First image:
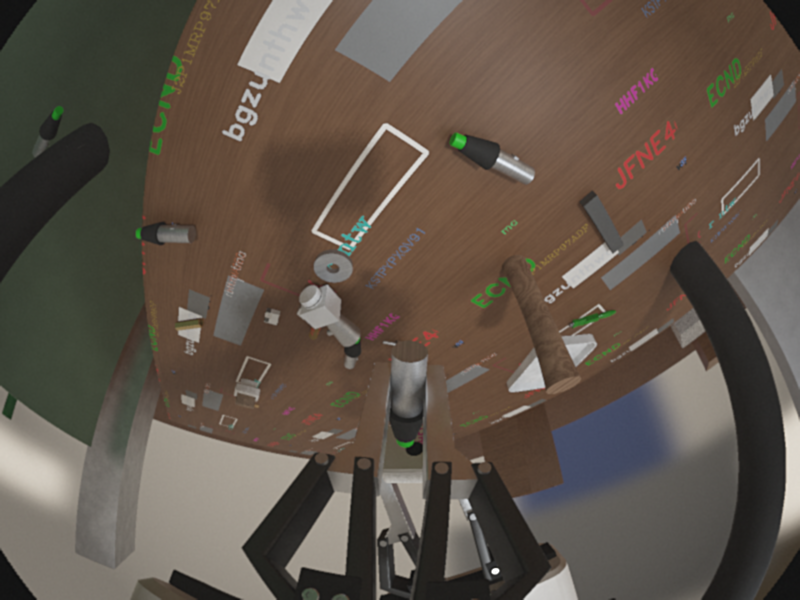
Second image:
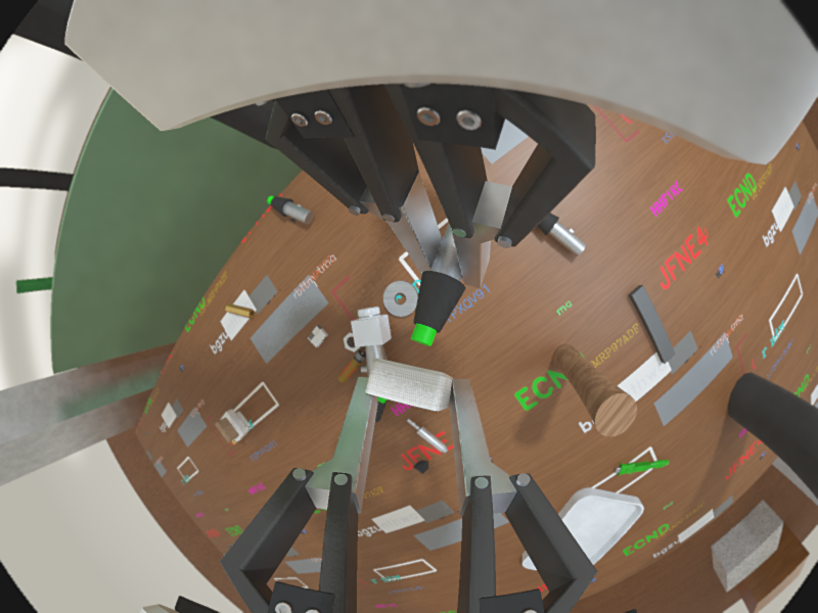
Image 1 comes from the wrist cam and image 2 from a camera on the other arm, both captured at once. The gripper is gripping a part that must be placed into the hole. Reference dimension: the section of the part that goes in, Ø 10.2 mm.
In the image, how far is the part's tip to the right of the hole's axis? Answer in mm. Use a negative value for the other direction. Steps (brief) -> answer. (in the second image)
Tip at x=420, y=342, hole at x=425, y=370
Gap along the axis ≈ 12.2 mm
Pushed straight in, it lands at x=414, y=367
Its miss has a component of 10.7 px to the left
Scale that way ≈ 2.15 px/mm
Offset = 10.7 / 2.15 = 5.0 mm
So: -5.0
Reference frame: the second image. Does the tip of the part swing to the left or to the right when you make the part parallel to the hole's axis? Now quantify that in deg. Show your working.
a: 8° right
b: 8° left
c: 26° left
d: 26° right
Tip at x=420, y=342
30 mm back along its center line: x=442, y=284
If it were straight, that would be at x=434, y=283
The difference has a component of 8.4 px to the right
At about 2.04 px/mm, that's 8.4 / 2.04 = 4.1 mm
Its tail end leans asin(4.1 / 30) = 8° that way, so its tip points to the left
So: a
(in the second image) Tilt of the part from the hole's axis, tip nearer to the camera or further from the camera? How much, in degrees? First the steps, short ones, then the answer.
Tip at x=420, y=342
30 mm back along its center line: x=442, y=284
If it were straight, that would be at x=434, y=283
The difference has a component of 0.7 px nearer to the camera
At about 0.66 px/mm, that's 0.7 / 0.66 = 1.1 mm
Its tail end leans asin(1.1 / 30) = 2° that way, so its tip points further from the camera
So: further, 2°
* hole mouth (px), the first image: x=414, y=448
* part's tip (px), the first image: x=405, y=440
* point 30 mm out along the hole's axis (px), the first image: x=409, y=419
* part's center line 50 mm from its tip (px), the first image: x=408, y=381
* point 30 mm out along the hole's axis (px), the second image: x=439, y=309
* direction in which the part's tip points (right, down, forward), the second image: [-0.36, 0.92, -0.18]
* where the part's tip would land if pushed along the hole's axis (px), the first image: x=407, y=451
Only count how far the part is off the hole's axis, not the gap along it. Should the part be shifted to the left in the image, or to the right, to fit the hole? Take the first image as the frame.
It should be shifted to the right.
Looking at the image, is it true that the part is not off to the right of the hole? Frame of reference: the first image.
Yes
